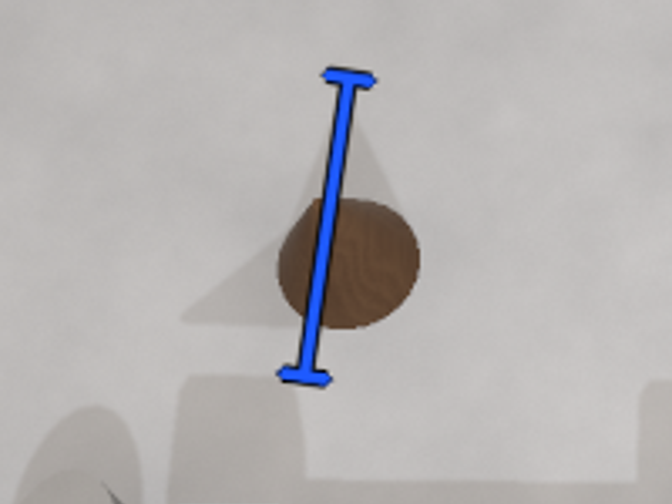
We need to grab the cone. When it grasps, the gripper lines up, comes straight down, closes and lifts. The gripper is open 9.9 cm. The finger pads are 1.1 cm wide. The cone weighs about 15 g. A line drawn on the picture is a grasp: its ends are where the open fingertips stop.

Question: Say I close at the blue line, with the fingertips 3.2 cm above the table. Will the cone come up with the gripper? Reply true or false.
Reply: true
